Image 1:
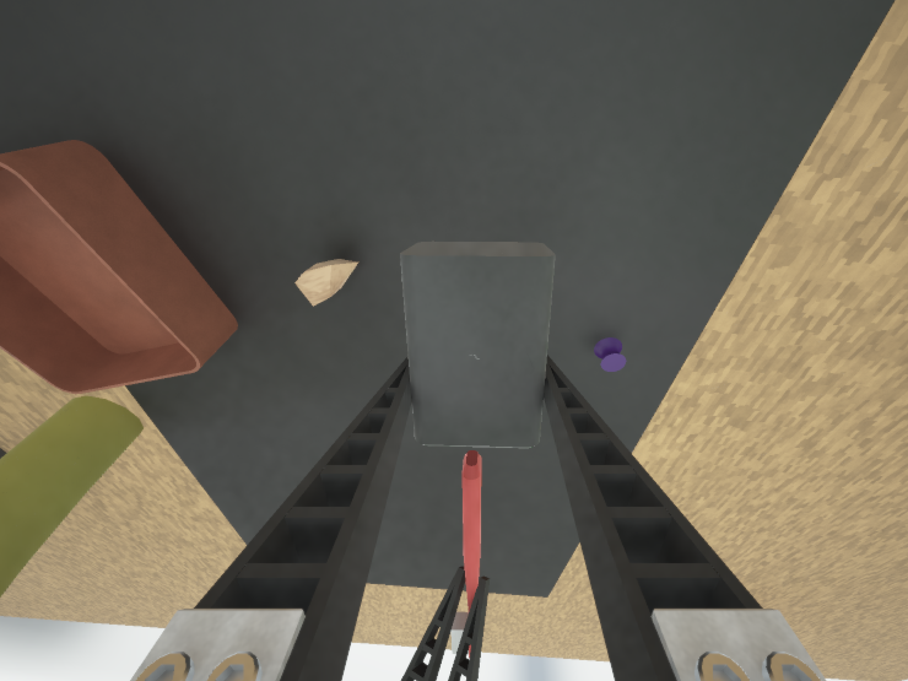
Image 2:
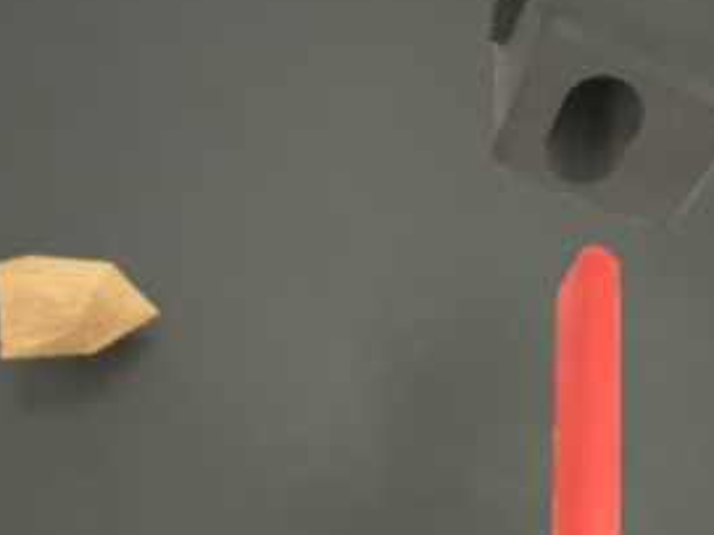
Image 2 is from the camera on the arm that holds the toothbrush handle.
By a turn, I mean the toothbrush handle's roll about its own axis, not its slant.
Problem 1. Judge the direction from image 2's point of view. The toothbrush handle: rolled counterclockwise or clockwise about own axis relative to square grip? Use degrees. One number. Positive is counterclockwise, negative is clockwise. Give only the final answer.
-25
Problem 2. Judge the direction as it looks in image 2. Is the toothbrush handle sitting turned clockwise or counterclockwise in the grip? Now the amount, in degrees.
25° clockwise
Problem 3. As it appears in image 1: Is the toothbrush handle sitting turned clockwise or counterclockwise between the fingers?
Counterclockwise
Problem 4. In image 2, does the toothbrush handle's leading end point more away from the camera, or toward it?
Away
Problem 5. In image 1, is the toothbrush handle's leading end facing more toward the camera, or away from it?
Toward
